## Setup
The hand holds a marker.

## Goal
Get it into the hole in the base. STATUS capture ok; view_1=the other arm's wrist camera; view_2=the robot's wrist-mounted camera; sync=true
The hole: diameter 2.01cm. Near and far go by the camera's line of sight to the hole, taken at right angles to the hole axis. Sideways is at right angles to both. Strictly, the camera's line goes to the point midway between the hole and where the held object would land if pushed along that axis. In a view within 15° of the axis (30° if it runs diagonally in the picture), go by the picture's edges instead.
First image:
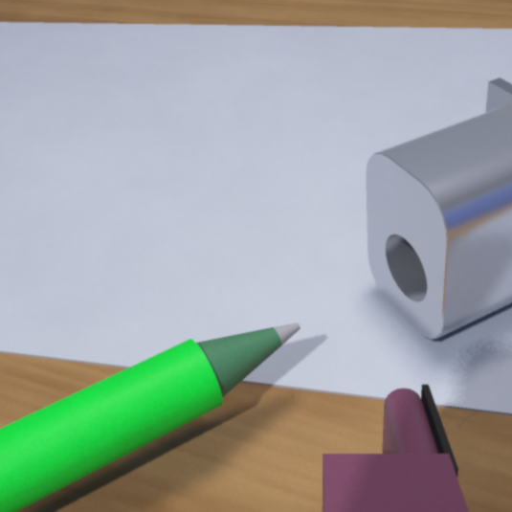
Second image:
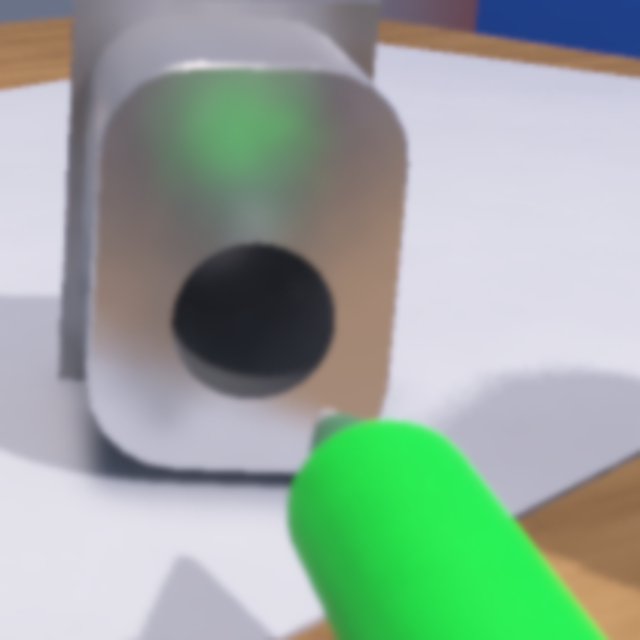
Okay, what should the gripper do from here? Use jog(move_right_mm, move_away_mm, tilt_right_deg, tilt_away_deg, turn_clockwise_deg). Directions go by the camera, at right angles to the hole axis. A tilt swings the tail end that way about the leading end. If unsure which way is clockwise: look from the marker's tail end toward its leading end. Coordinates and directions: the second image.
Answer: jog(-3.4, -1.6, -3, -2, 0)
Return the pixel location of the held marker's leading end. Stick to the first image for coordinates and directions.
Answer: [298, 325]
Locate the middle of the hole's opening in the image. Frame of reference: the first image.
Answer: [405, 268]
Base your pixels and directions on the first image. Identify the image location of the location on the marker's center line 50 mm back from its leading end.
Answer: [114, 416]
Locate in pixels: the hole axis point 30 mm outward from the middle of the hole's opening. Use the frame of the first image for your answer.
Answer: [310, 309]
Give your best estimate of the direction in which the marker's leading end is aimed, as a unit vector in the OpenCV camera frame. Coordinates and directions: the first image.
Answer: [0.85, -0.39, 0.37]
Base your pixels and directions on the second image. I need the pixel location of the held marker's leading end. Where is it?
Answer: [324, 416]
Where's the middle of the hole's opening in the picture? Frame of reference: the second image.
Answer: [253, 322]
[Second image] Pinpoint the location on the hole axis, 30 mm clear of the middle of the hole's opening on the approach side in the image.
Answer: [282, 399]
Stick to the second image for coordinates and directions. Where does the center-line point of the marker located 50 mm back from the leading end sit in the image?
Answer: [446, 616]
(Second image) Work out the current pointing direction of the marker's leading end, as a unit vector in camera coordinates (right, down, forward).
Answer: [0.00, -0.30, 0.95]
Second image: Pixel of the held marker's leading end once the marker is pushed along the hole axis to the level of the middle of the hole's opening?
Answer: [284, 323]
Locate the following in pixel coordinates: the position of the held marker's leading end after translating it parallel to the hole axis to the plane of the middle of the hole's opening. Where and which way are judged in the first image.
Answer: [413, 275]
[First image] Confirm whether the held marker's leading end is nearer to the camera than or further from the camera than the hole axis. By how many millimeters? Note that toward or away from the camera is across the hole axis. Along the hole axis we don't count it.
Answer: nearer, 2.6 mm
